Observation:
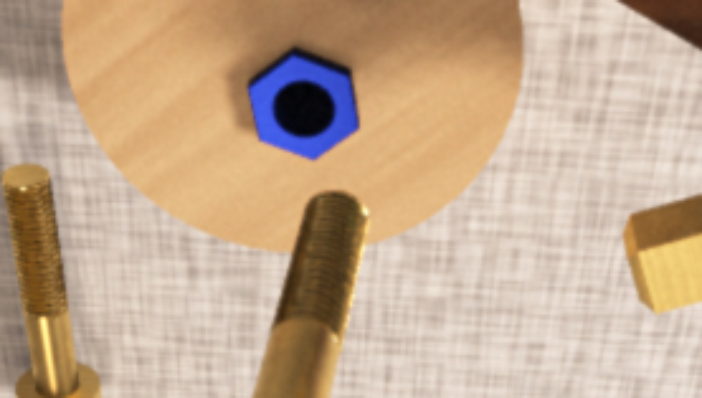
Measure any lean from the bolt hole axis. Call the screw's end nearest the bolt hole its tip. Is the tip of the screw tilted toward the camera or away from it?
toward
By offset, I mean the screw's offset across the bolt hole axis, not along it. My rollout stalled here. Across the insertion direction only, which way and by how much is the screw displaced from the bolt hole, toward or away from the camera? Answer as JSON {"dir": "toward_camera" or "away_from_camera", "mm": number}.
{"dir": "toward_camera", "mm": 1.5}
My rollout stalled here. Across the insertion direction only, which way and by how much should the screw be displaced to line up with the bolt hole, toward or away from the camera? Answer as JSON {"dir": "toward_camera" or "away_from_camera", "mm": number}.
{"dir": "away_from_camera", "mm": 1.5}
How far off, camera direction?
1.5 mm too close to the camera.
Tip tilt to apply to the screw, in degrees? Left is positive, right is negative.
+5°
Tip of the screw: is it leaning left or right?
Right.
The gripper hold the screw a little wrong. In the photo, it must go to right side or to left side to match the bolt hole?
Left side
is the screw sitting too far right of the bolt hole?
yes
